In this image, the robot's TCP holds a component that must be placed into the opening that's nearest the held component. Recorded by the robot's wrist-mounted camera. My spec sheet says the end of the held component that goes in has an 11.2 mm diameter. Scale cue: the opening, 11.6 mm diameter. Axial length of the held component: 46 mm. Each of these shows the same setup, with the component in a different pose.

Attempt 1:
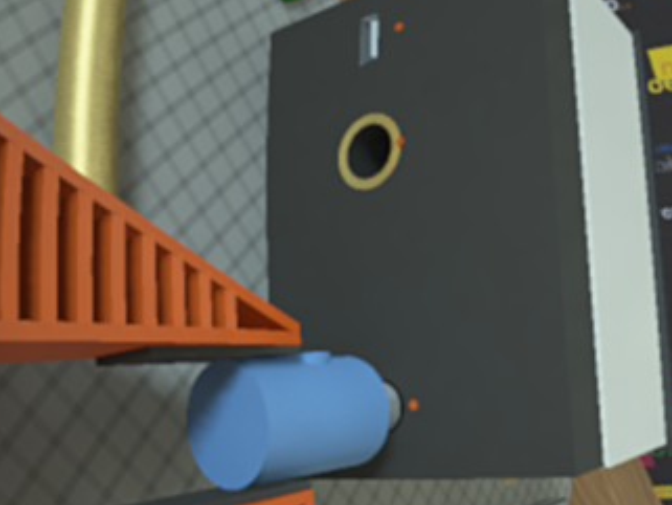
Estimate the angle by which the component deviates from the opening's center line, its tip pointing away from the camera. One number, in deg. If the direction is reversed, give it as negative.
0
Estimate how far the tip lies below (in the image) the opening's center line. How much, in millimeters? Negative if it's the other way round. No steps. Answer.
0.0
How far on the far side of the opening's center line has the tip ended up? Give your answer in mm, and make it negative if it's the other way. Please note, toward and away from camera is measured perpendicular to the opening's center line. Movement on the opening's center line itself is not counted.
0.0
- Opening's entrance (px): x=381, y=407

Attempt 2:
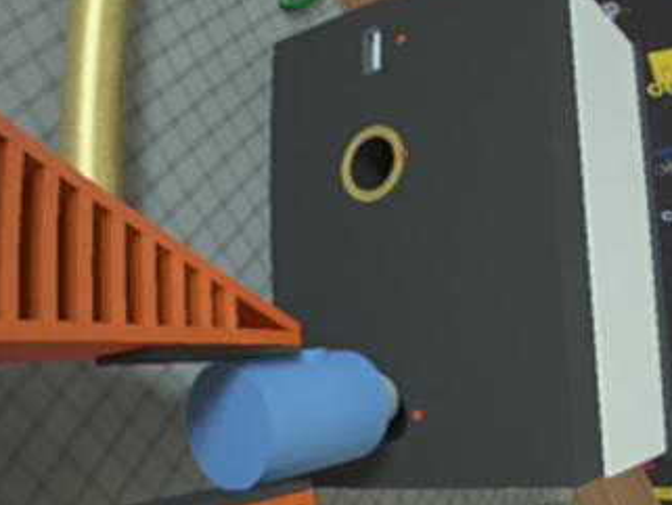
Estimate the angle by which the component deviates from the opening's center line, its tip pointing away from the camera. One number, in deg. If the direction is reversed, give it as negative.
1
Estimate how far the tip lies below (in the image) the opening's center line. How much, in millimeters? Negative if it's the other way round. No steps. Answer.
-4.2
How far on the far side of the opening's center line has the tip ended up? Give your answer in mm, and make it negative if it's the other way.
-0.4
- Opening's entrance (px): x=385, y=417

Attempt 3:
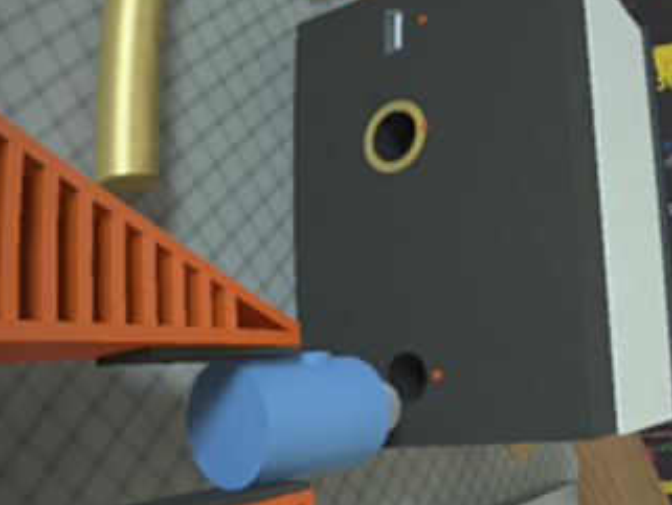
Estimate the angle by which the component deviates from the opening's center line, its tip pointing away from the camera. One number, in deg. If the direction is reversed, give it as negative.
0
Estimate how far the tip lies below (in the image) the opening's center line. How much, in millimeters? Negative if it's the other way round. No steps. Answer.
6.2
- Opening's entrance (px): x=405, y=377

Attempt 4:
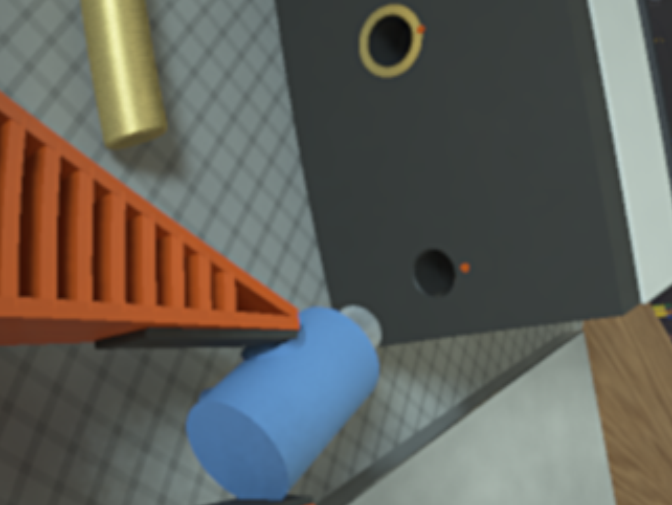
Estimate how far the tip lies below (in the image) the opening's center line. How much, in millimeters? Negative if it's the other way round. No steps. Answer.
6.0
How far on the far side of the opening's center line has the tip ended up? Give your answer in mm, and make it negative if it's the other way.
6.3
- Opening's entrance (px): x=433, y=273

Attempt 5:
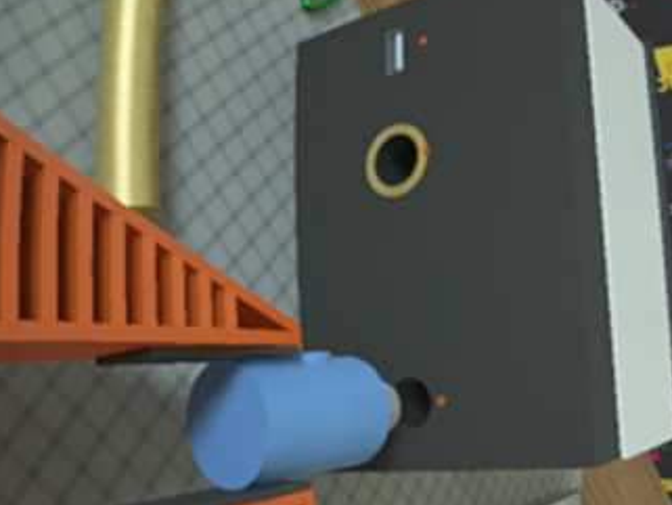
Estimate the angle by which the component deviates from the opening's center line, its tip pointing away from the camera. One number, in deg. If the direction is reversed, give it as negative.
0
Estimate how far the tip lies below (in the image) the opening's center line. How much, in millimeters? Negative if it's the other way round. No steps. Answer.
0.1
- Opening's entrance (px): x=410, y=402

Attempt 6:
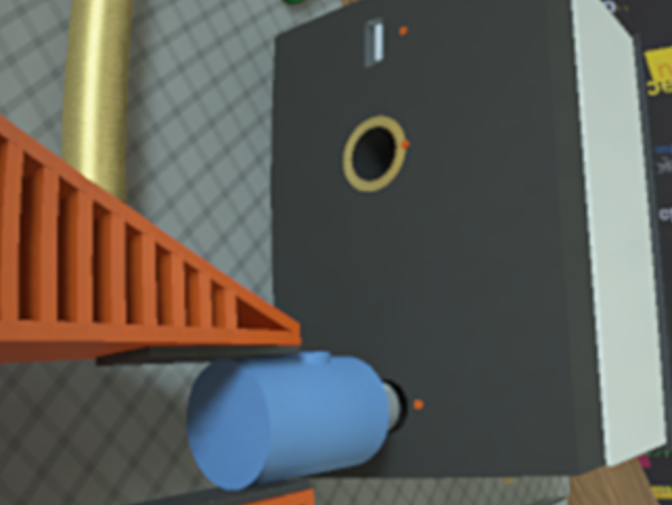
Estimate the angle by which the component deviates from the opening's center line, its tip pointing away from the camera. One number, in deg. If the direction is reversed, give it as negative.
0
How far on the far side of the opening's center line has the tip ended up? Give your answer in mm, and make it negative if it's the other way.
0.2
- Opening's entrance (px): x=386, y=406

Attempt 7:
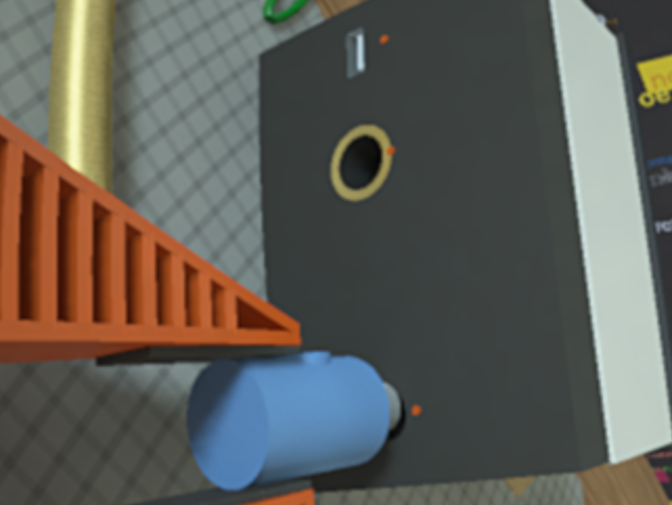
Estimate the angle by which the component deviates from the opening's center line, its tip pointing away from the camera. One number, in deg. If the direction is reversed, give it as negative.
1
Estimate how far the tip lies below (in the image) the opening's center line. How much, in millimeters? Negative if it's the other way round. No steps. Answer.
-1.8
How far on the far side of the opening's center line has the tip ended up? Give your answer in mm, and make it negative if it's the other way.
0.5
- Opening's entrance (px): x=384, y=414

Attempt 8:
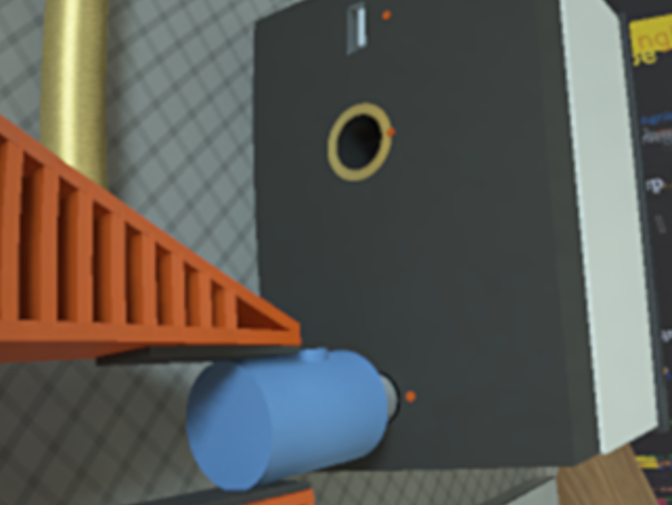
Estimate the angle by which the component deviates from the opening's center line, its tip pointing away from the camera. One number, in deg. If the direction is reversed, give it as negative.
0
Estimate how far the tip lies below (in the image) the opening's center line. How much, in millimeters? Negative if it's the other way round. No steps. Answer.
0.0
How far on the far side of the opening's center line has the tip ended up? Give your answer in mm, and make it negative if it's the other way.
0.2
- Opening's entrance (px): x=377, y=398
